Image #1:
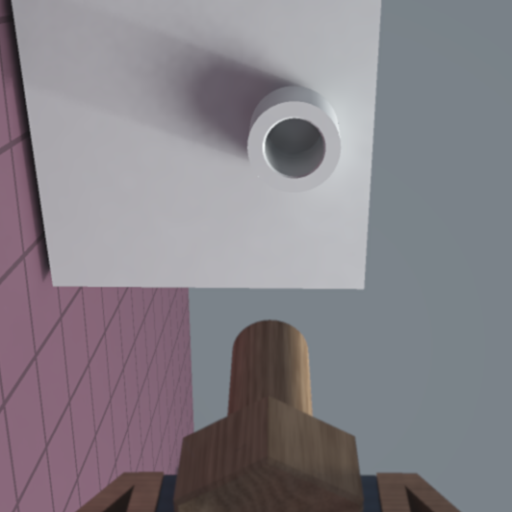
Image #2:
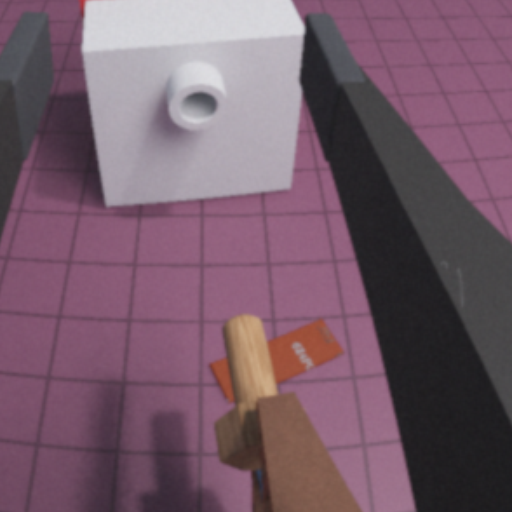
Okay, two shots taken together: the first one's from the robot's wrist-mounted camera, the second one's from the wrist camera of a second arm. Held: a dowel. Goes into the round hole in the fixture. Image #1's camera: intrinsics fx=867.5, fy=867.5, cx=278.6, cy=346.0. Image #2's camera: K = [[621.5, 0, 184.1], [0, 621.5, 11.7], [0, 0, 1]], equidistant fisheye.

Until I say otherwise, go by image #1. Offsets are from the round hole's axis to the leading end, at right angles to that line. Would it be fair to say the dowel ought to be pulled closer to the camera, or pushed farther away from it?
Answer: pulled
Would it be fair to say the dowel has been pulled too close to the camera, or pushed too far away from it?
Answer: pushed
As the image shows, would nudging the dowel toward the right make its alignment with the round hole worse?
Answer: No
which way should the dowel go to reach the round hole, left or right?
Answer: right
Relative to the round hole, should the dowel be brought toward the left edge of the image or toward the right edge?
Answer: It should be brought toward the right edge.
